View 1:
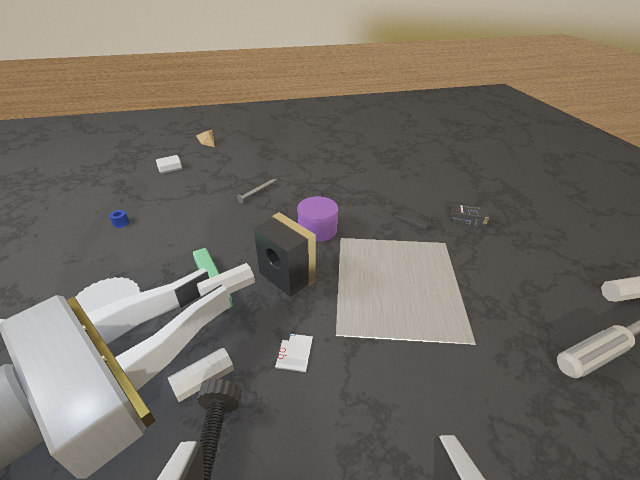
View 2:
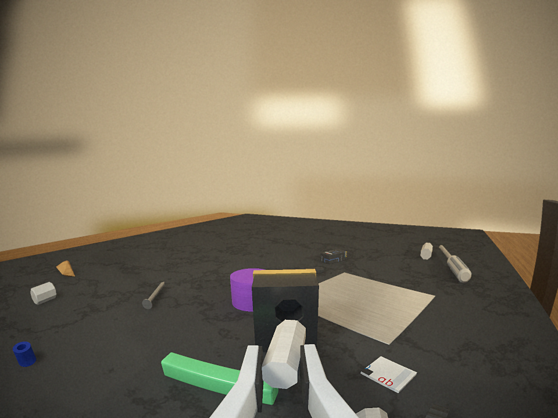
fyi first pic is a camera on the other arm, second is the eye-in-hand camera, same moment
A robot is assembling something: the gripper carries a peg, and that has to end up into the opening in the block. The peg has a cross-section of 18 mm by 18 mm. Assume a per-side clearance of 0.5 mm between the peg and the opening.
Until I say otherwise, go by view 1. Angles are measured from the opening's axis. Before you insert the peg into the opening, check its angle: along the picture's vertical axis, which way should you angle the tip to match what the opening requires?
Up
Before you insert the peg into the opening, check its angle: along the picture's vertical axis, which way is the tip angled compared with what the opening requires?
Down
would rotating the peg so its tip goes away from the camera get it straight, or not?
yes
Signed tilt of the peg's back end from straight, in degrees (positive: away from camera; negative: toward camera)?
+7°
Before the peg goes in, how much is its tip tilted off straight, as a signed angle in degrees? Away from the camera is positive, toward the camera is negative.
-7°
